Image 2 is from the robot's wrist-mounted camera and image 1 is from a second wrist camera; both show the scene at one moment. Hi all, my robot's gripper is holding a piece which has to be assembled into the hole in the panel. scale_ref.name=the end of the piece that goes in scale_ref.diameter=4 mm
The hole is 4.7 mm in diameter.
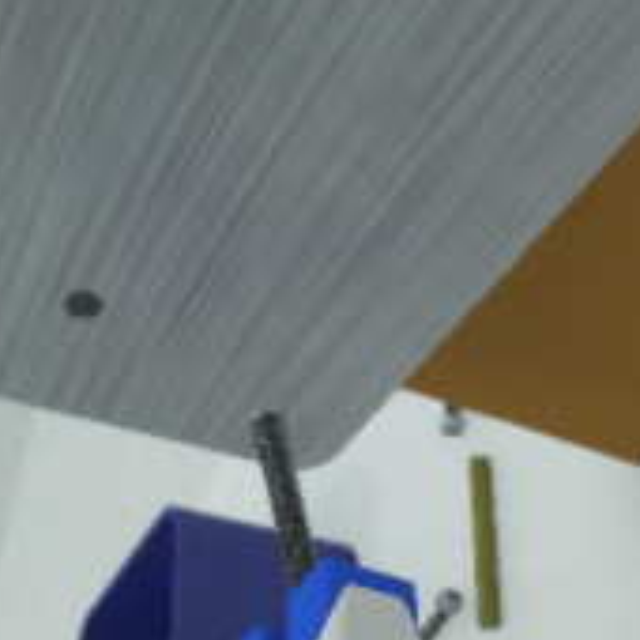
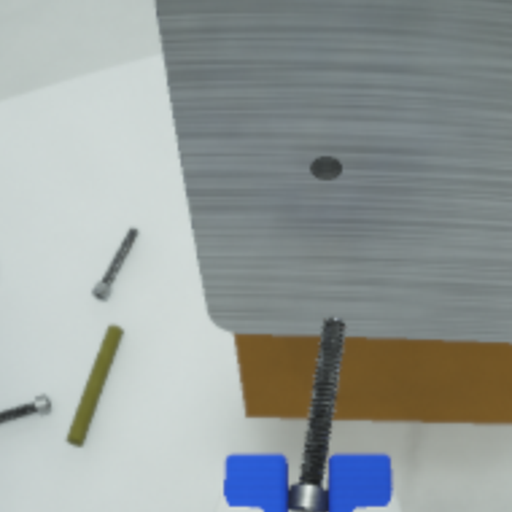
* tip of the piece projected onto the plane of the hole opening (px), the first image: [265, 344]
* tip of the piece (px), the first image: [267, 416]
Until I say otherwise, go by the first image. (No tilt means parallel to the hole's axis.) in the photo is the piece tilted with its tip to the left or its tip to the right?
left
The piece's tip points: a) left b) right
a
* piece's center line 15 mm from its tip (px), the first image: [295, 539]
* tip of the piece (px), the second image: [335, 321]
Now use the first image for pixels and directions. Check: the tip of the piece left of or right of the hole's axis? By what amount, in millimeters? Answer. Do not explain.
right, 22 mm
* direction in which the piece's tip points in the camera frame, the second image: [0.15, -0.95, 0.27]
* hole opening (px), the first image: [83, 305]
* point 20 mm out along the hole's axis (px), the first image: [66, 445]
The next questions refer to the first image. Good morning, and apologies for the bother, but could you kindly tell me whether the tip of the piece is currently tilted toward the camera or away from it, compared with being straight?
Toward
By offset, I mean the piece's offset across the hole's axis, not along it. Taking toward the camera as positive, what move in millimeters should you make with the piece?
6 mm
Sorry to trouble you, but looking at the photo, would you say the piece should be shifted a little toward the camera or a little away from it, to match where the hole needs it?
toward
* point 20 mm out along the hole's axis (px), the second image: [323, 271]
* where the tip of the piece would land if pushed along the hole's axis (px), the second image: [336, 269]
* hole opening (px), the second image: [326, 168]
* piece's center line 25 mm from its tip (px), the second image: [312, 476]
